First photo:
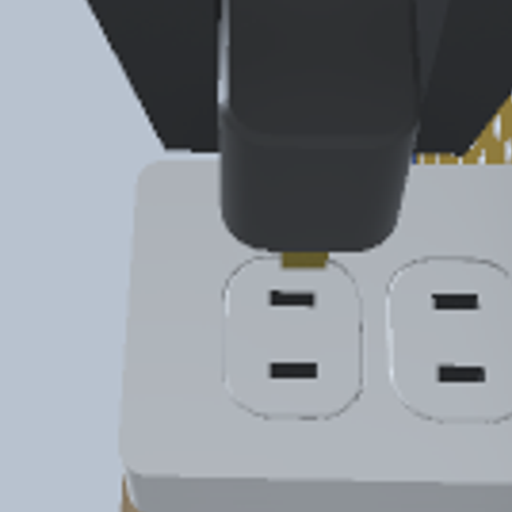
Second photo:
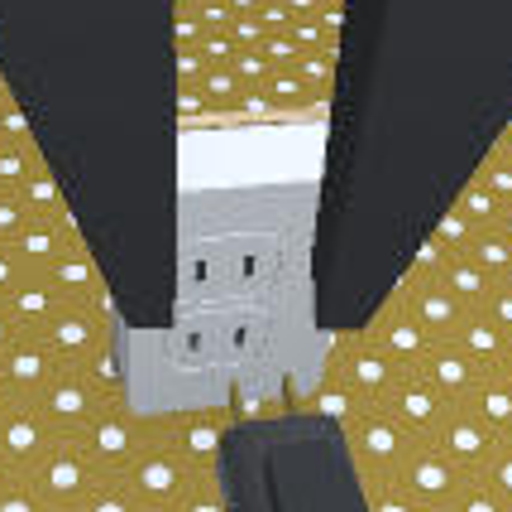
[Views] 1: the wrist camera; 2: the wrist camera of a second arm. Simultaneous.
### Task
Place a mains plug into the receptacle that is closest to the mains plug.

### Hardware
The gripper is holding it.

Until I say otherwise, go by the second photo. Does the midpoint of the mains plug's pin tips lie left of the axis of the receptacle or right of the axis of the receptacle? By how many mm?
0.1 mm left
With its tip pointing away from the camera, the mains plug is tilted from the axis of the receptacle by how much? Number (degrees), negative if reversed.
0
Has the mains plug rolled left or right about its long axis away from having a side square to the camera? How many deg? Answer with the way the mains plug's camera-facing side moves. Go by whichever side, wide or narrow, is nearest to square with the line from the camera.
Can't tell exactly from this view: probably between 5° right and 35° right. I'd look again from closer, or from another side.
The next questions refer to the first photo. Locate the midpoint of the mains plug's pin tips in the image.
(302, 224)
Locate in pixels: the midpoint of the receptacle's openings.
(293, 334)
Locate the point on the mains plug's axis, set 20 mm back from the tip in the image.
(309, 148)
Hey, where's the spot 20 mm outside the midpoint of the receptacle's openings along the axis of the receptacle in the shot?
(297, 279)
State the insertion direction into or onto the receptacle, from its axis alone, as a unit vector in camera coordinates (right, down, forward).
[0.01, 0.53, 0.85]
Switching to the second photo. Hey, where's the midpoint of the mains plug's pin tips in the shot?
(258, 383)
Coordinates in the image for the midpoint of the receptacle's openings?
(224, 268)
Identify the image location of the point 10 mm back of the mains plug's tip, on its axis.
(268, 418)
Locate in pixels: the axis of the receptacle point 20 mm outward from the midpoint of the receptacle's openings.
(242, 327)
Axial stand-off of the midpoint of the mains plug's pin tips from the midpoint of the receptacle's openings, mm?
37.5 mm
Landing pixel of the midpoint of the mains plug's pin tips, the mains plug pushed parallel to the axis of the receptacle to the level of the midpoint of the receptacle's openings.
(224, 268)
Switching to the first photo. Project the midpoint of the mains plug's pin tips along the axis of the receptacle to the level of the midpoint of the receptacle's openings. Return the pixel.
(293, 335)
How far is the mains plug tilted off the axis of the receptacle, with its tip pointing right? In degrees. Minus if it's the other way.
0
